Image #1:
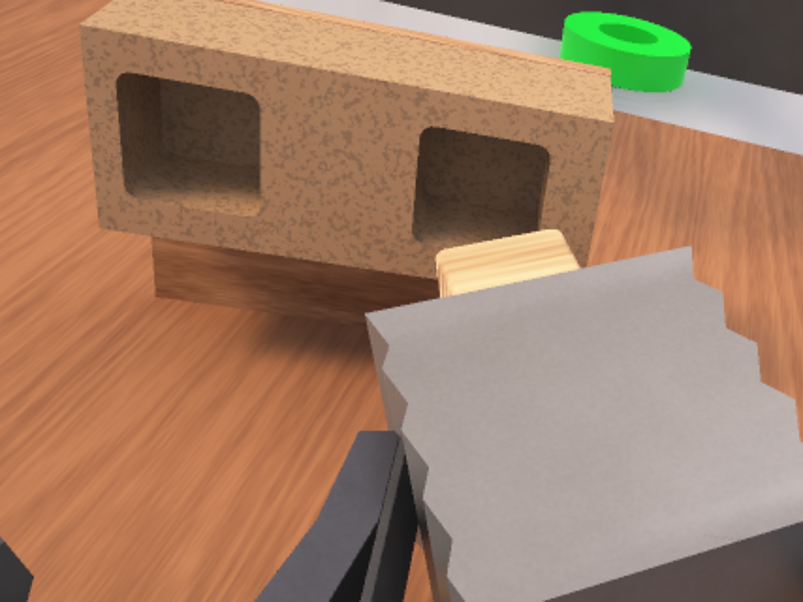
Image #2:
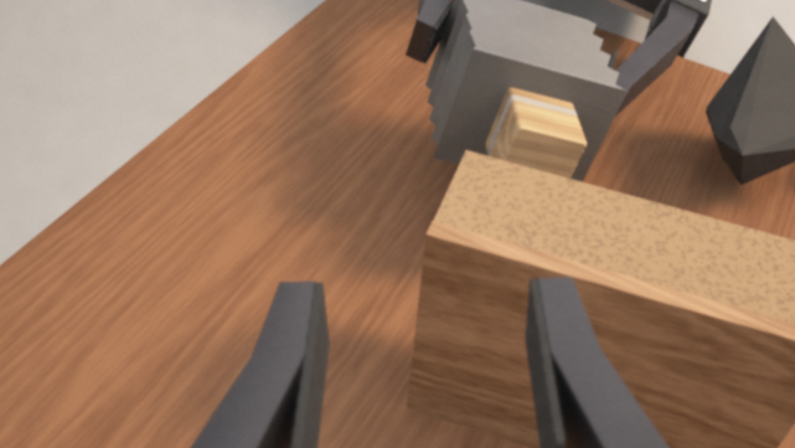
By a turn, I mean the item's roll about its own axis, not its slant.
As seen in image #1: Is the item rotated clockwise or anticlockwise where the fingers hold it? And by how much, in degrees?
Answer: Clockwise, 1.6 degrees

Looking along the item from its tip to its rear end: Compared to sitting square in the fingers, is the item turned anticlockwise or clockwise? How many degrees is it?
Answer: Anticlockwise, 1.6 degrees

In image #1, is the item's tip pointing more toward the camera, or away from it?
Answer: Away
